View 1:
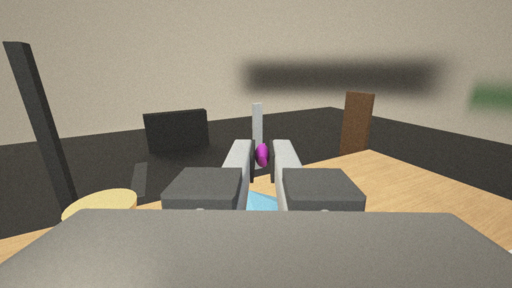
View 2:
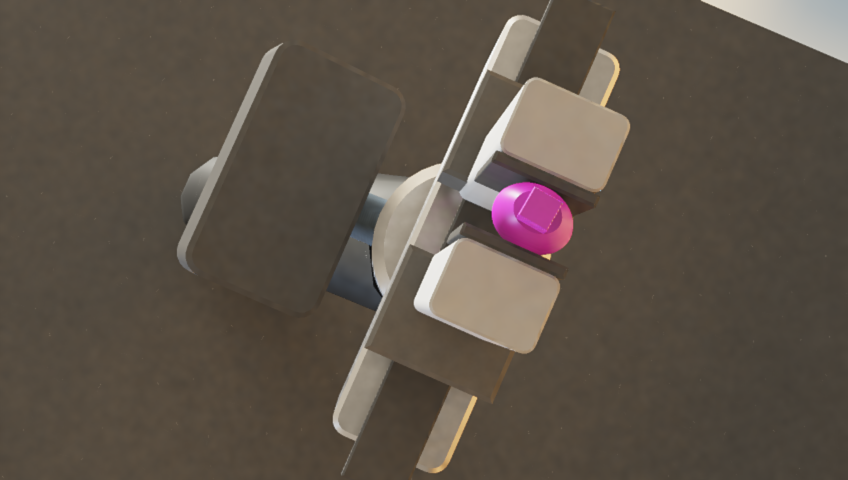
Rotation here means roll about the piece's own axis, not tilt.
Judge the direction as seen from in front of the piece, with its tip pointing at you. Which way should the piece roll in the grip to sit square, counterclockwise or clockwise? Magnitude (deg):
Counterclockwise, 6 degrees
